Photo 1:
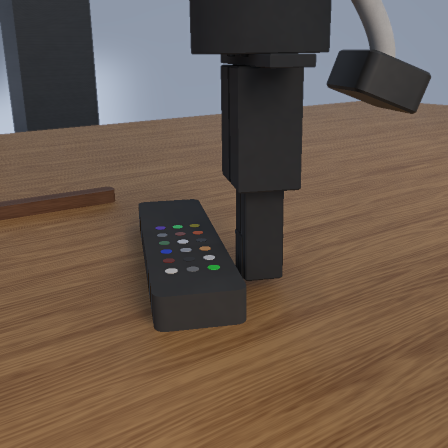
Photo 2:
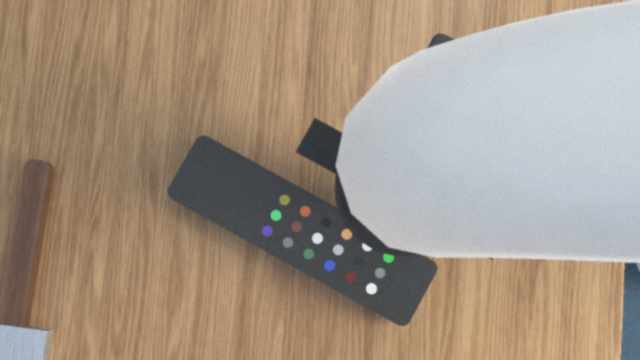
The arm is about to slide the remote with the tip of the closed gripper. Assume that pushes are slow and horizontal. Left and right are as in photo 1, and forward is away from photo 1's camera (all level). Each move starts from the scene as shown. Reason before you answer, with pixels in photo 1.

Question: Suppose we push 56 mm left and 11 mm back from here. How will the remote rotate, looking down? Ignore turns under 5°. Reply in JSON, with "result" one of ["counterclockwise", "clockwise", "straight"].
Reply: Center of mass: [181, 249]
Path: [258, 272] to [166, 280]
Looking along the push, its line passes 41 mm left of the center of mass.
Pushing on the left turns it clockwise.
Answer: {"result": "clockwise"}

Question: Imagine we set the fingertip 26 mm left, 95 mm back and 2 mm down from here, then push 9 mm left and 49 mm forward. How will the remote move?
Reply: Center of mass: [181, 249]
Path: [213, 356] to [197, 308]
The line of the push goes through the center of mass.
That leaves almost no lever to turn it.
Answer: It slides along with almost no turn.
